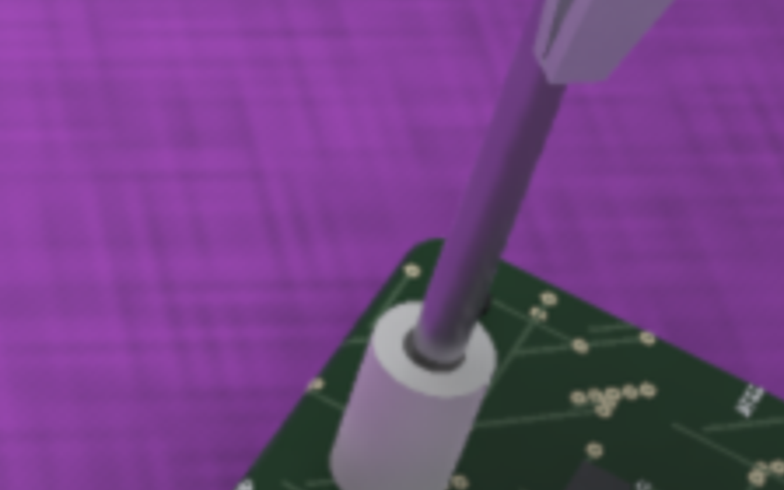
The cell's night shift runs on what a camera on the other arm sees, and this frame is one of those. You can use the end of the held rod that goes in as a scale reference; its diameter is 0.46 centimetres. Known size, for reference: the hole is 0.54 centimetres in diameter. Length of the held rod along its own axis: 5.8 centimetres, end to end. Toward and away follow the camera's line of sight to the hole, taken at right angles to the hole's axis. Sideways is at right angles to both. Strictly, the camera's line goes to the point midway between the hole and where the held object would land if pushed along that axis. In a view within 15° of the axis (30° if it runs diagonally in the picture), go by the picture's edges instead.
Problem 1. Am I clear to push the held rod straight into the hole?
Yes. It's lined up and straight, so slide it straight in.
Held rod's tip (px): (439, 341)
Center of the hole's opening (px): (434, 348)
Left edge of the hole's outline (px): (403, 337)
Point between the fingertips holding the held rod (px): (538, 3)
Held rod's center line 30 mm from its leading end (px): (535, 84)
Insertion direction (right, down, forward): [-0.09, 0.66, 0.75]
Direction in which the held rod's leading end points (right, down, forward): [-0.08, 0.66, 0.75]
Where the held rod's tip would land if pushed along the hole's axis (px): (435, 351)
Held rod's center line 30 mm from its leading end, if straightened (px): (536, 84)
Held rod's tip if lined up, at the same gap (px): (438, 338)
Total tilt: 0°
